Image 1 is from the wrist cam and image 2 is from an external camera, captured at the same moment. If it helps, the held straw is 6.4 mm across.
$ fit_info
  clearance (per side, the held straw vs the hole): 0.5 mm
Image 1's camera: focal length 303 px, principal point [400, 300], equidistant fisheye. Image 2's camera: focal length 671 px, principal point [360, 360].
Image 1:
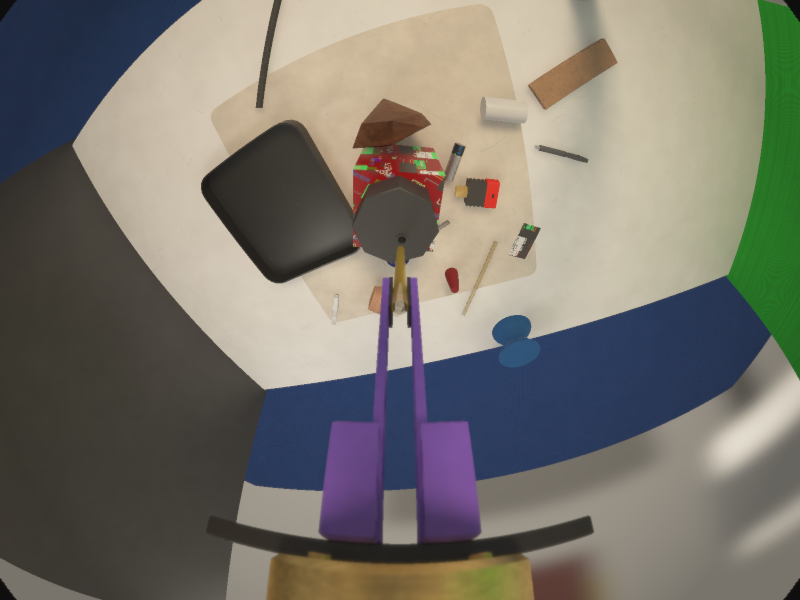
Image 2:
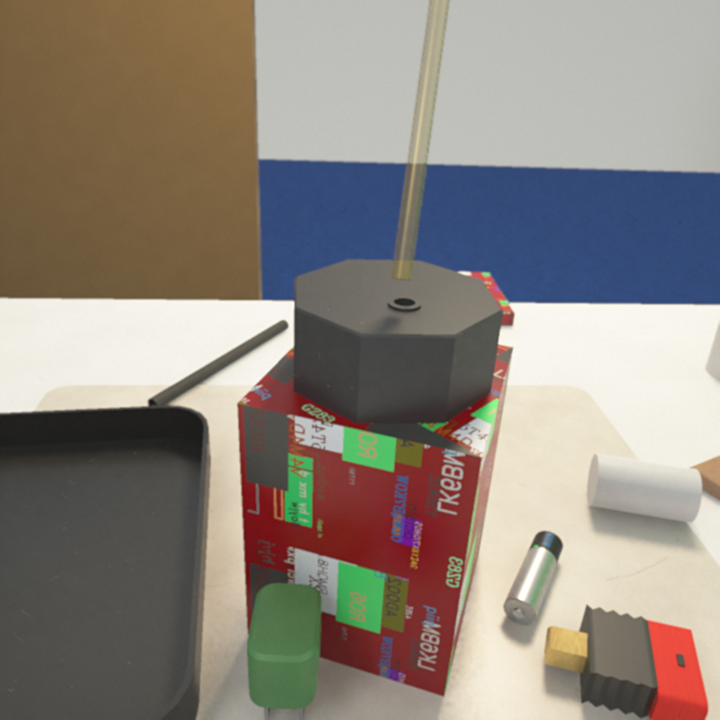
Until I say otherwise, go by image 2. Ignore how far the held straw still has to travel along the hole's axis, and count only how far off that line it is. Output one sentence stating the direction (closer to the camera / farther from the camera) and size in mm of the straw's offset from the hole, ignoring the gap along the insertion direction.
The straw is 3.7 mm closer to the camera.

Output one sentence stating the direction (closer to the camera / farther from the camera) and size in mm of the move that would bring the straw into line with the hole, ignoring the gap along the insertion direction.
Move it 3.7 mm farther from the camera.

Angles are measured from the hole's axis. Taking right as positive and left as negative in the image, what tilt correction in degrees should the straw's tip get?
3°

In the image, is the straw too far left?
Yes

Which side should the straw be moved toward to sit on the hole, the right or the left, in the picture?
right

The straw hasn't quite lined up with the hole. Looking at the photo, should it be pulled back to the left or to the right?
It should be pulled back to the right.

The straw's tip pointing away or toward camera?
toward

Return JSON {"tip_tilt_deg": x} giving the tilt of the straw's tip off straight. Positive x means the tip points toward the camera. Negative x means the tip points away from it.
{"tip_tilt_deg": 24}

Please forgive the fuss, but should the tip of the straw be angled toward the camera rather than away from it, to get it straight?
No
